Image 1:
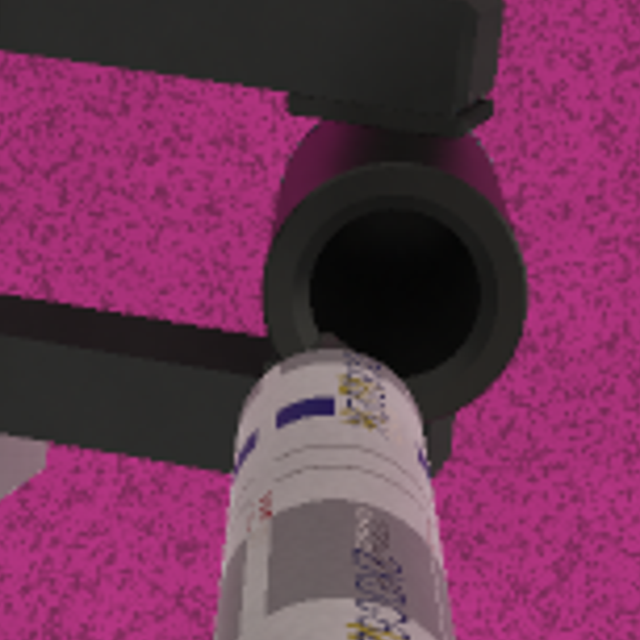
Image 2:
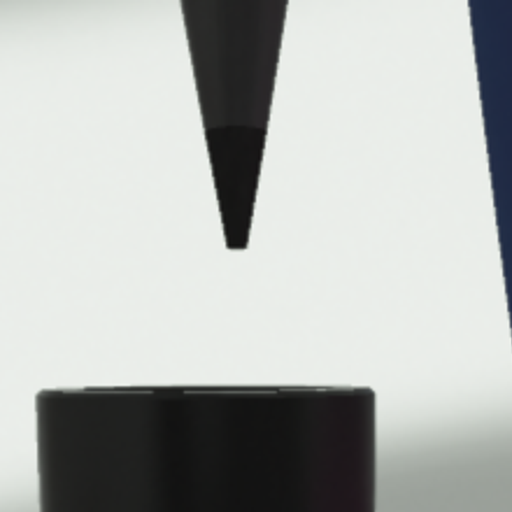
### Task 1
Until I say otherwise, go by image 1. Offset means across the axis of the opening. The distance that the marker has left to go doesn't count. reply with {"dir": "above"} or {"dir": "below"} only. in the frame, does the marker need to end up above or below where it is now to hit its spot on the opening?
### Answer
{"dir": "above"}
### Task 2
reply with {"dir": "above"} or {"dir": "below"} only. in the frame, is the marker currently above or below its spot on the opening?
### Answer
{"dir": "below"}
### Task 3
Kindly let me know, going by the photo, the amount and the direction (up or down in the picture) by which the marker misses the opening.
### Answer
Down, 2 mm
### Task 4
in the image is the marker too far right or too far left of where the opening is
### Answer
too far left
